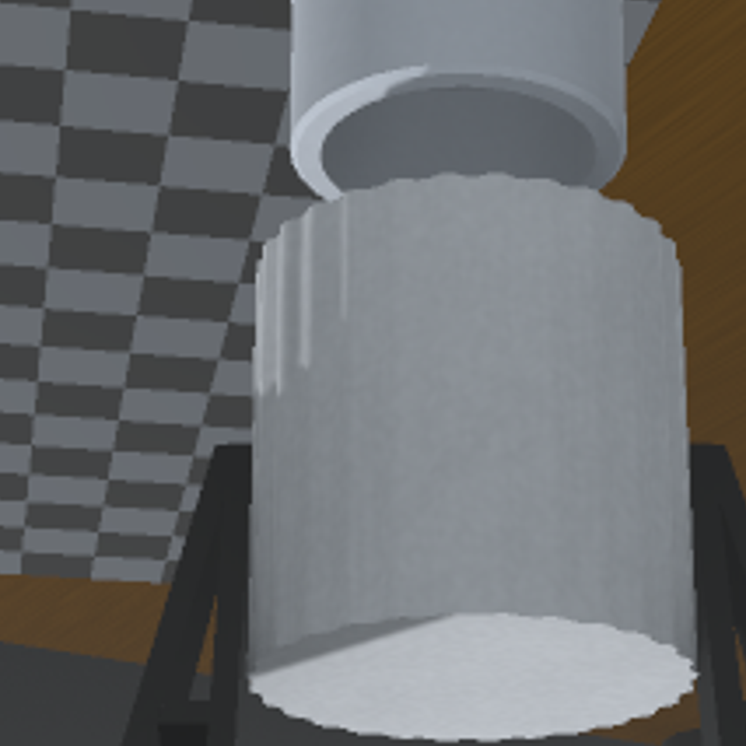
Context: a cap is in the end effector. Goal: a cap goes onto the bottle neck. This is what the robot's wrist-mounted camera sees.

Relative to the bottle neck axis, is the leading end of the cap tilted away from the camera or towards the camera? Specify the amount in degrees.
0°
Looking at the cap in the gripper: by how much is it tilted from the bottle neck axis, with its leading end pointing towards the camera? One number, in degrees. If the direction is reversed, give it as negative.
0
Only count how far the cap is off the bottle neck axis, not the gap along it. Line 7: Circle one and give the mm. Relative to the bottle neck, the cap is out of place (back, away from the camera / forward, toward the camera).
Back, away from the camera, 4 mm
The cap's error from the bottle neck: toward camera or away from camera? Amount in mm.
Away from camera, 4 mm.
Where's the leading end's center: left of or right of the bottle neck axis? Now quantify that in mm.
1 mm right
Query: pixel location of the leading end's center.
(468, 274)
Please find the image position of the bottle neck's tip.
(458, 157)
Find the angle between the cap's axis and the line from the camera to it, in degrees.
64
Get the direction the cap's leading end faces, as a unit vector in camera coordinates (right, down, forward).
[0.00, -0.94, 0.34]
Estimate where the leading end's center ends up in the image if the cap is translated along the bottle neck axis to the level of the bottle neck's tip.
(467, 186)
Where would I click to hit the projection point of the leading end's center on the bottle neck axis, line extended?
(459, 248)
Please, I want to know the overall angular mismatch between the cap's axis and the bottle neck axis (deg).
0
